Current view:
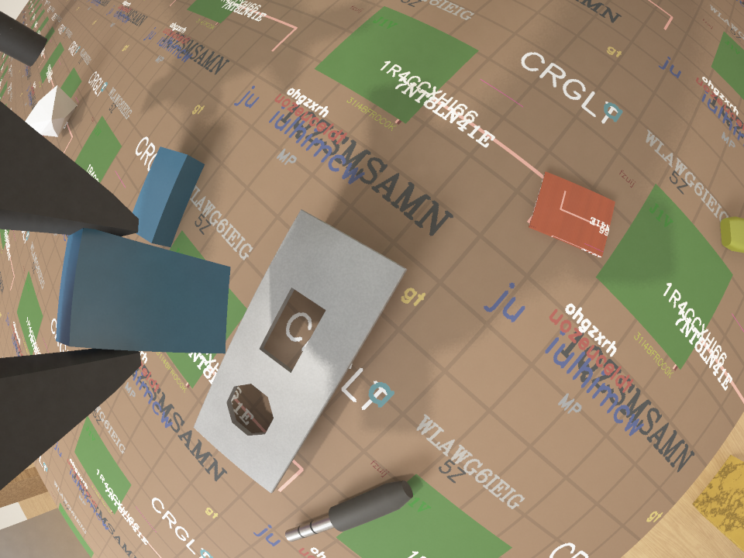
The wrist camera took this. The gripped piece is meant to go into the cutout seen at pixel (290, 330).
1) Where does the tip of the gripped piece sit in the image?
(212, 309)
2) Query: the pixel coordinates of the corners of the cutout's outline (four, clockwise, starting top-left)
(291, 287), (326, 310), (291, 373), (259, 348)
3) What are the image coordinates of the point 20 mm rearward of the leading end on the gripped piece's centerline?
(157, 301)
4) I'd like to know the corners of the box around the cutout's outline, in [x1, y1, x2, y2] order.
[259, 287, 326, 373]
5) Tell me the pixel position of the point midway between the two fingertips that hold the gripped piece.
(124, 292)
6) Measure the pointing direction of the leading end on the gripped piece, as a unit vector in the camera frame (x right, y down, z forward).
[0.41, 0.16, 0.90]
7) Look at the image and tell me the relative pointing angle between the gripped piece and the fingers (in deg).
11
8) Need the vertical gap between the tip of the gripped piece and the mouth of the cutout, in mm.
28.5
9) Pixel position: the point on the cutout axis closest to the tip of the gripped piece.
(247, 336)
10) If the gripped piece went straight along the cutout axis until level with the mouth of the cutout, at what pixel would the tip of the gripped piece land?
(260, 309)
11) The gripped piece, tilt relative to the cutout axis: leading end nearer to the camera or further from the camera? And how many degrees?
12° nearer
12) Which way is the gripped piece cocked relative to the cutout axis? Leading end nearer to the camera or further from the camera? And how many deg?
12° nearer
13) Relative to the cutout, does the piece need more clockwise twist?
Yes.
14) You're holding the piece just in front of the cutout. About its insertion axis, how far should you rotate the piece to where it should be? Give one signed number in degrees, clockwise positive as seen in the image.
+32°
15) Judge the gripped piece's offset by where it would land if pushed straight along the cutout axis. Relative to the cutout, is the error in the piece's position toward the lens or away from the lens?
Away from the lens
